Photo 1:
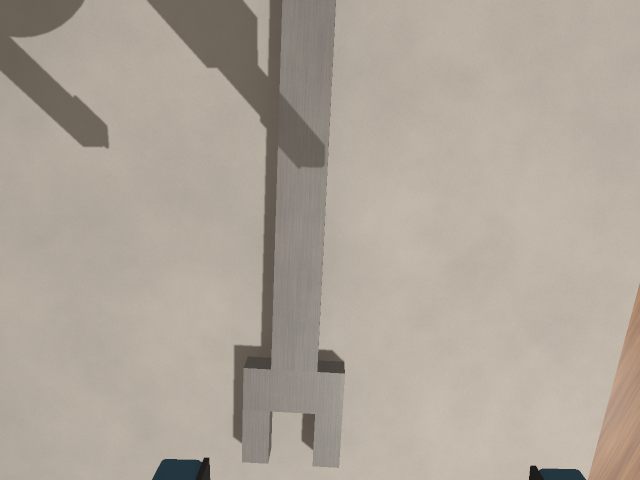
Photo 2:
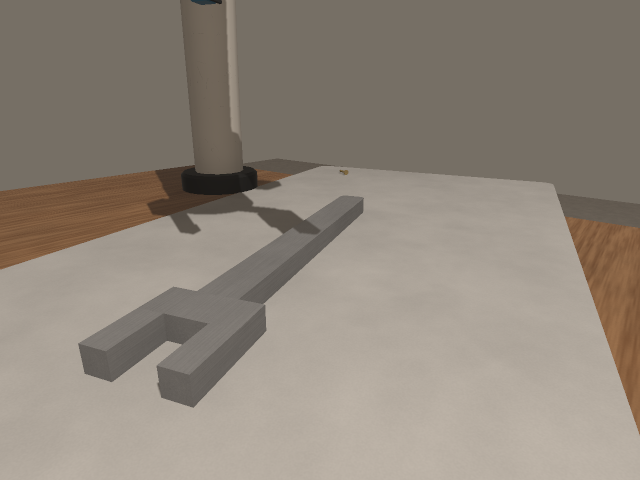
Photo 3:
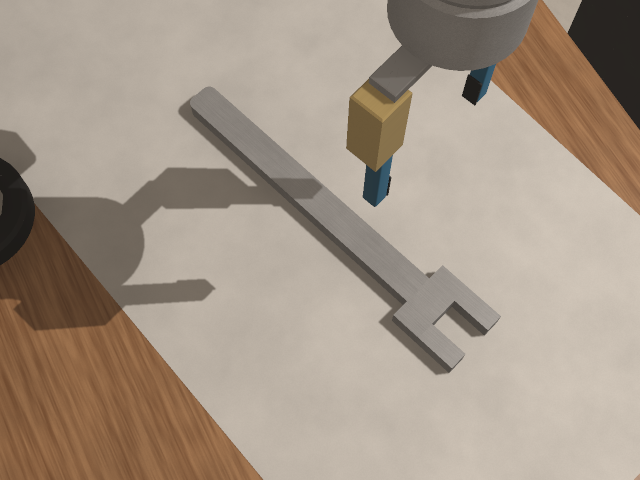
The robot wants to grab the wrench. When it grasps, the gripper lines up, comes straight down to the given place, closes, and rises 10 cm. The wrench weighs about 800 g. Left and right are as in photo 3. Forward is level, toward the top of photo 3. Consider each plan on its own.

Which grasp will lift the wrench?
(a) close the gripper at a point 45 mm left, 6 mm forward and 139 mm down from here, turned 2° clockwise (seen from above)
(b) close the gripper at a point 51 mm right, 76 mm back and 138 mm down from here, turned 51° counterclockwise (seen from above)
(a)

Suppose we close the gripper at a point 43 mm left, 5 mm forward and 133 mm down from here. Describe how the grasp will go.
It's held firmly, and lifts cleanly.

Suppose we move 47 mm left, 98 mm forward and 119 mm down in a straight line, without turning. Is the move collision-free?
Yes.

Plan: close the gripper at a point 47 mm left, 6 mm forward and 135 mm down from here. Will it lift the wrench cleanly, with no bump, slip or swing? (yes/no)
yes
